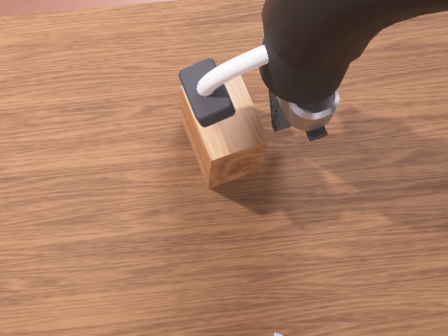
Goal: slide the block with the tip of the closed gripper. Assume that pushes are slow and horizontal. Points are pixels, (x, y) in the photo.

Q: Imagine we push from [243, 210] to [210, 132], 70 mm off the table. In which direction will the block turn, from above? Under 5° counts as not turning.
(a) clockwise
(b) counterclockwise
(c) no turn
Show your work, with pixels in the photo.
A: In the photo, it goes mostly up.
The center of mass is at [222, 129]. Projected to the push's height, it's at [223, 118].
The push's line passes left of the center of mass.
Pushing up, left of the center of mass, turns it clockwise.
Answer: a
